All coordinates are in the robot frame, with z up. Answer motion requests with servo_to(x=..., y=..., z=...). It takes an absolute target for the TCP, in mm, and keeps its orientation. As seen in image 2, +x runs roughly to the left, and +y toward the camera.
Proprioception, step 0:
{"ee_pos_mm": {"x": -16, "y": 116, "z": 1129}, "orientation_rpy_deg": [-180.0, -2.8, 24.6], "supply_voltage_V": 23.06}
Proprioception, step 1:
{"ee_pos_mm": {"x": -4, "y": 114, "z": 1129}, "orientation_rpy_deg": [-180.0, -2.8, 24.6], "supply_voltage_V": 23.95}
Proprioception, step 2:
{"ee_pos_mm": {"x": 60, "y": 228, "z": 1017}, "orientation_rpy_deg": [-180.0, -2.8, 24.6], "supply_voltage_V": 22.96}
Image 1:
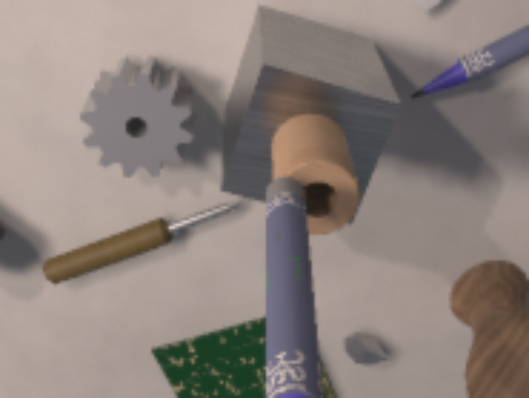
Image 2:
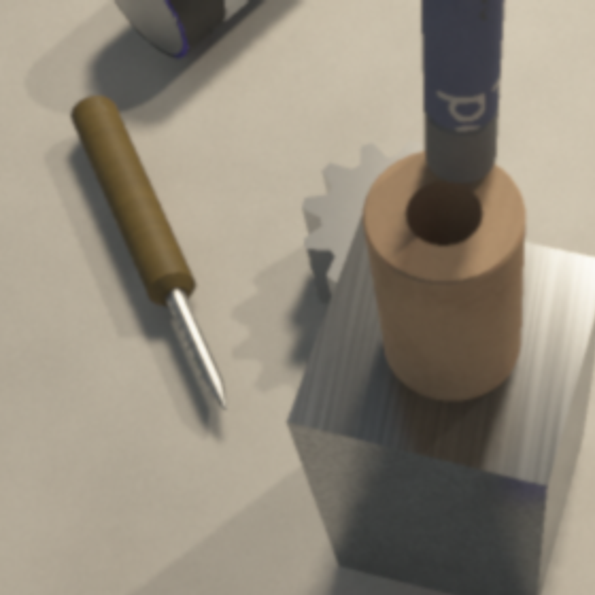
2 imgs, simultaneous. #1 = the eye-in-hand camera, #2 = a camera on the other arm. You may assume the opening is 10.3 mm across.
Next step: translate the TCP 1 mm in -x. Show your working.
Now at {"x": 60, "y": 228, "z": 1017}
Move by {"x": -1, "y": 0, "z": 0}
x: 60 - 1 = 59
y: 228 + 0 = 228
z: 1017 + 0 = 1017
Final answer: servo_to(x=59, y=228, z=1017)
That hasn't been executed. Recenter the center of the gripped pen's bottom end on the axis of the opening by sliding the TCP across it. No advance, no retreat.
servo_to(x=63, y=236, z=1017)
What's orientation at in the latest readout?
[-180.0, -2.8, 24.6]
